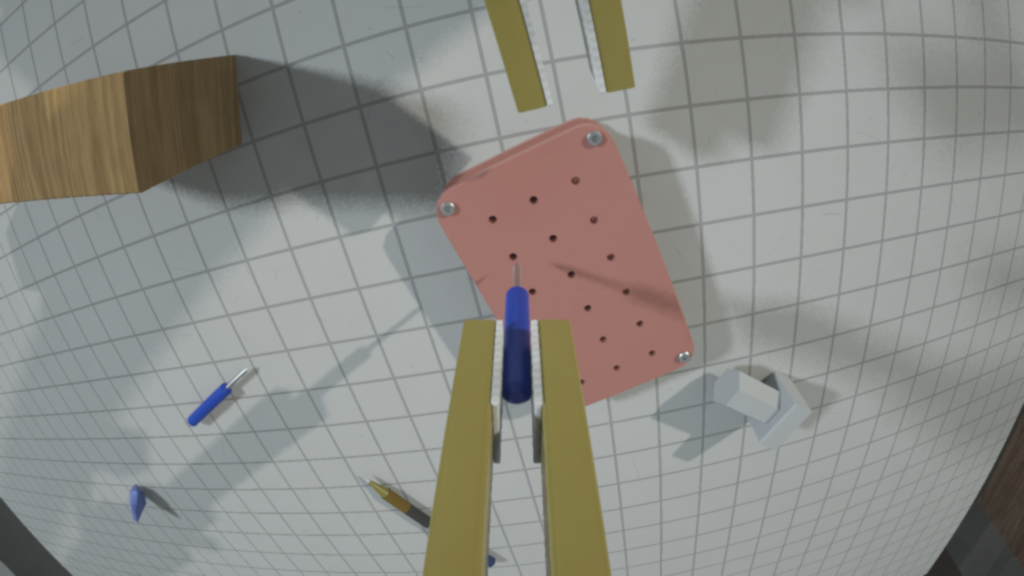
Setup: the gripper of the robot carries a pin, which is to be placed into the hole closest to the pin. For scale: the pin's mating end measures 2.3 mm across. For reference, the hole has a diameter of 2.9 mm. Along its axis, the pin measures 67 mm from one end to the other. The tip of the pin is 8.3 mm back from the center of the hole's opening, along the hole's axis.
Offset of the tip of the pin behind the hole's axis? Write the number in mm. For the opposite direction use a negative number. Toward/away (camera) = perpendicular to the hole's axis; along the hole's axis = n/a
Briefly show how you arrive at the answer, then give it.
Leading end at (517, 262), hole at (513, 257)
Gap along the axis ≈ 8.3 mm
Pushed straight in, it lands at (517, 252)
Its miss has a component of 4.4 px toward the viewer
Scale that way ≈ 2.67 px/mm
Offset = 4.4 / 2.67 = 1.6 mm
Answer: -1.6
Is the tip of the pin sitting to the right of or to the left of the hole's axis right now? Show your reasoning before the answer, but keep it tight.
Leading end at (517, 262), hole at (513, 257)
Gap along the axis ≈ 8.3 mm
Pushed straight in, it lands at (517, 252)
Its miss has a component of 4.1 px to the right
Scale that way ≈ 2.92 px/mm
Offset = 4.1 / 2.92 = 1.4 mm
Answer: right
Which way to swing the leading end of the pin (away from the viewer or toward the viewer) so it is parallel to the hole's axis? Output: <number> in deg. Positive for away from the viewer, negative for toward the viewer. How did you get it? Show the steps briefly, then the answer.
If it were straight, the pin would be seen about 24° from end-on
It's seen about 25° from end-on
Its rear end leans 25 - 24 = 1° away from the viewer, so its leading end points toward the viewer
Answer: +1
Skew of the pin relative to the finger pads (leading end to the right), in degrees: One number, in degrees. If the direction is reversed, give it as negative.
0
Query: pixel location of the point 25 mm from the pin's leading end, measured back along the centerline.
(517, 300)
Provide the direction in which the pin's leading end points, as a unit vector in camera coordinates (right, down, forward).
[0.00, -0.46, 0.89]
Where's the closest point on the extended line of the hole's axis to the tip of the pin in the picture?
(512, 267)
